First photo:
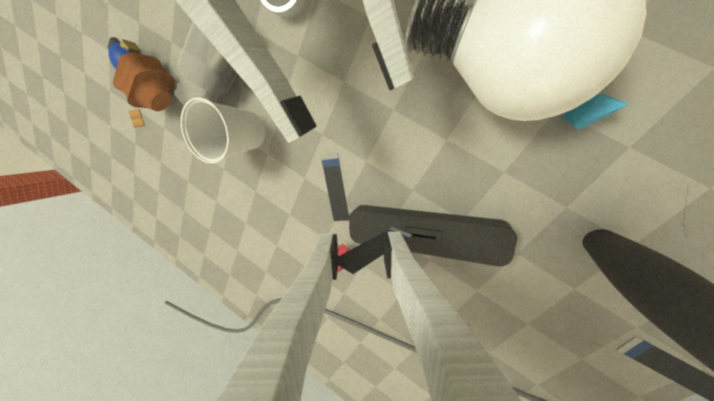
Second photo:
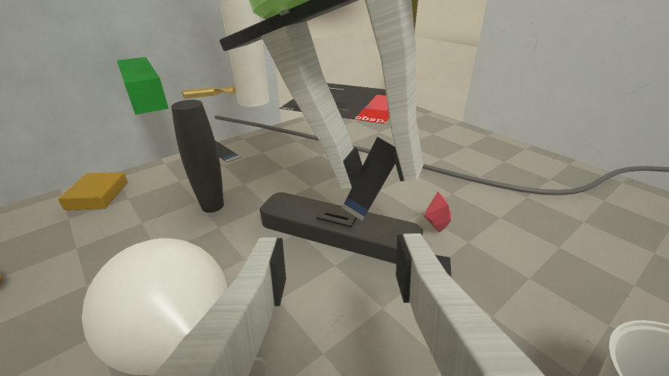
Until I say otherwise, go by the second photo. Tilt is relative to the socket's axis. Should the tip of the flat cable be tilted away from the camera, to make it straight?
No

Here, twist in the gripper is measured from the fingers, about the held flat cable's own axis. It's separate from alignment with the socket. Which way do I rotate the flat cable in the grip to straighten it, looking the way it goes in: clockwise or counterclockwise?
counterclockwise

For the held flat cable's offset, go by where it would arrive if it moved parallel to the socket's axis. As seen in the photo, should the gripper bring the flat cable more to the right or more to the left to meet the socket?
It should bring it more to the left.

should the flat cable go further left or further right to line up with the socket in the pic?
further left

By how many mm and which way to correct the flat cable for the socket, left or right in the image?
10 mm left

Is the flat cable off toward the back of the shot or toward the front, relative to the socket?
Toward the front

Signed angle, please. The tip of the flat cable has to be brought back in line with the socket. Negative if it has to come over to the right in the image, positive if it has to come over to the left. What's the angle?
-19°
